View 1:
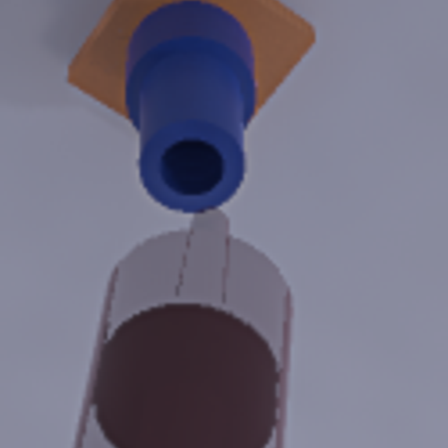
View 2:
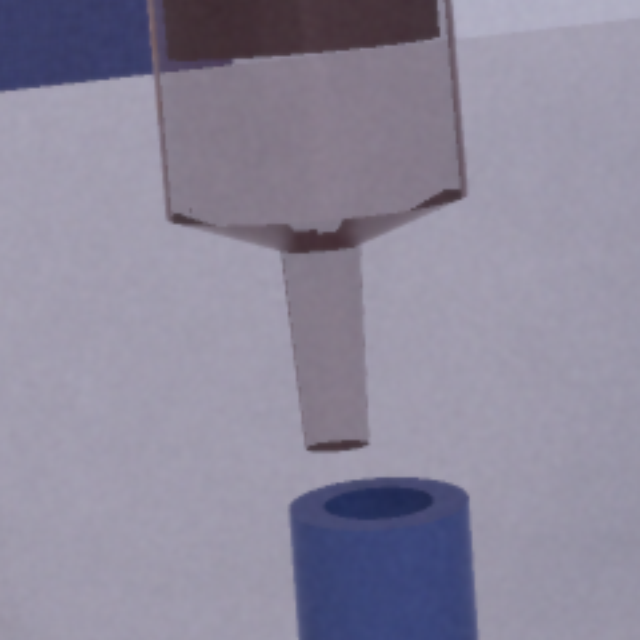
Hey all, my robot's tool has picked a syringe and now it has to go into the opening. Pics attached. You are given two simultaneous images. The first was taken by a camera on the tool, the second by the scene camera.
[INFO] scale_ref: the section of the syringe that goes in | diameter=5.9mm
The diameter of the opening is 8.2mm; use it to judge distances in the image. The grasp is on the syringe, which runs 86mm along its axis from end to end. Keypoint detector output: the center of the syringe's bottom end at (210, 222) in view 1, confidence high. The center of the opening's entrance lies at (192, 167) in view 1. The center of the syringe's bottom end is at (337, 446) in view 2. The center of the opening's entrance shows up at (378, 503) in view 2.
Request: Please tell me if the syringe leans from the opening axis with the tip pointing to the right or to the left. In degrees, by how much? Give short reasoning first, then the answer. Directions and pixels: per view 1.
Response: Tip at (210, 222)
30 mm back along its center line: (189, 381)
If it were straight, that would be at (216, 389)
The difference has a component of 26.9 px to the left
At about 9.0 px/mm, that's 26.9 / 9.0 = 3.0 mm
Its rear end leans asin(3.0 / 30) = 6° that way, so its tip points to the right
=> 6 degrees right

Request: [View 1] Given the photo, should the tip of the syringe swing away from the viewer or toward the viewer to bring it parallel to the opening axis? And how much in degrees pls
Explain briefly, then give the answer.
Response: If it were straight, the syringe would be seen about 36° from end-on
It's seen about 35° from end-on
Its rear end leans 36 - 35 = 1° toward the viewer, so its tip points away from the viewer
=> 1 degree toward

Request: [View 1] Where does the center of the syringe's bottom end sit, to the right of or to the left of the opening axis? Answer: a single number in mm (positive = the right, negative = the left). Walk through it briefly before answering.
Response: Tip at (210, 222), opening at (192, 167)
Gap along the axis ≈ 5.6 mm
Pushed straight in, it lands at (210, 195)
Its miss has a component of 17.3 px to the right
Scale that way ≈ 7.9 px/mm
Offset = 17.3 / 7.9 = 2.2 mm
=> 2.2

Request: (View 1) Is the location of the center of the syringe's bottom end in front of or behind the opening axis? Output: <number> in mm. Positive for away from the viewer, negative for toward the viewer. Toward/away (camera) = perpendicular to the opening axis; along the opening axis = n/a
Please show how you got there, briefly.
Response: View 1: tip at (210, 222), opening at (192, 167)
View 2: tip at (337, 446), opening at (378, 503)
Let g be the gap along the axis, d the offset away from view 1's camera, and s the offset to the right in view 1
s ≈ 2.2 mm
In view 1 it looks 6.5 mm out along the axis: 0.56 g + 0.83 d - 0.01 s = 6.5
In view 2 it looks 4.2 mm out along the axis: 0.96 g - 0.13 d - 0.25 s = 4.2
Solving: g = 5.5 mm, d = 4.1 mm
=> 4.1
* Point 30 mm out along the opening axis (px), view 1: (195, 327)
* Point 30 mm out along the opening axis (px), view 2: (350, 103)
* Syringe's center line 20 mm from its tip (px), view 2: (314, 171)
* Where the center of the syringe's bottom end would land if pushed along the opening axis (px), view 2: (342, 520)

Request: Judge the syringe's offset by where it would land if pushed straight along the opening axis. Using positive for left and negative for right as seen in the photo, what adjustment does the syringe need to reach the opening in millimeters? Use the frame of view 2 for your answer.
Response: -2.7 mm

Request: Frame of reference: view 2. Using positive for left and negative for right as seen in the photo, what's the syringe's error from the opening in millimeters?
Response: +2.7 mm
